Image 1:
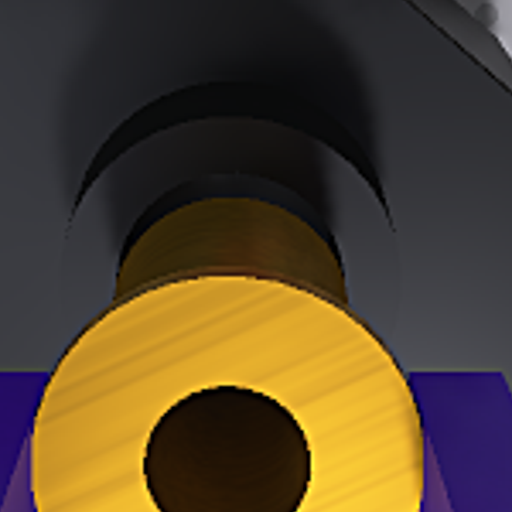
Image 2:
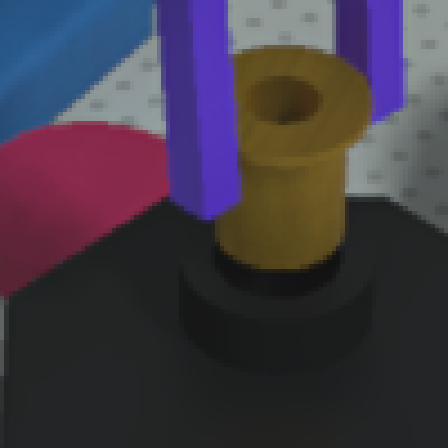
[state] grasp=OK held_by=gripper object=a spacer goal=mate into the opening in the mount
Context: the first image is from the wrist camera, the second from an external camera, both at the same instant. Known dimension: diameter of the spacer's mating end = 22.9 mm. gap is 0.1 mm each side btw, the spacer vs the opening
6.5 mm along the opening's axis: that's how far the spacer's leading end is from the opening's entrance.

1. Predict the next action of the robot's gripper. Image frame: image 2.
It's lined up and straight, so push it straight in.
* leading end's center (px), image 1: (230, 310)
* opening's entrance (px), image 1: (230, 283)
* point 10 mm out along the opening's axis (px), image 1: (229, 327)
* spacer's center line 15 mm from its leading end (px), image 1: (229, 385)
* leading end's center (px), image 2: (278, 227)
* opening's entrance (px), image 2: (277, 255)
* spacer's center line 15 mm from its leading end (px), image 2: (281, 160)
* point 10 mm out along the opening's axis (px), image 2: (279, 211)
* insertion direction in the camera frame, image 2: [0.04, 0.66, 0.75]
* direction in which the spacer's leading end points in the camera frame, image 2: [0.04, 0.65, 0.76]
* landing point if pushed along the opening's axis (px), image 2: (277, 255)
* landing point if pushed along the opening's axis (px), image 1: (231, 283)

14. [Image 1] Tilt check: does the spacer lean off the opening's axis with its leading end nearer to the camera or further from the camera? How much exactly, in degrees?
0°
